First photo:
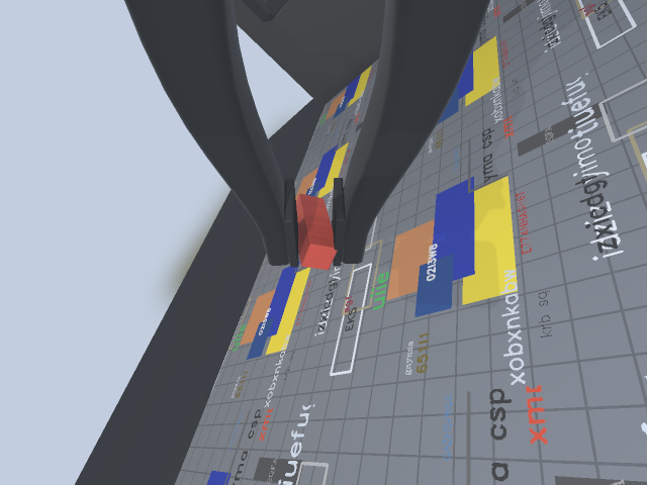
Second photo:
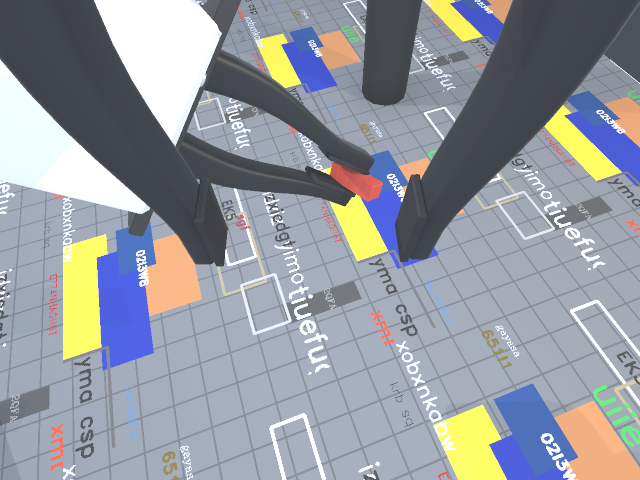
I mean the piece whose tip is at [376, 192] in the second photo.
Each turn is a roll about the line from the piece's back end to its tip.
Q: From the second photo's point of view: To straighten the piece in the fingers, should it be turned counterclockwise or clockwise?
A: Clockwise

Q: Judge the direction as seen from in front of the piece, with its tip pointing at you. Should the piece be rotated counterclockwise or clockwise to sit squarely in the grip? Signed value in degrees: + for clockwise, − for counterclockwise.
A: 19

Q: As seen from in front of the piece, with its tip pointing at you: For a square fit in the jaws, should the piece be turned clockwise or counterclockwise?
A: Clockwise
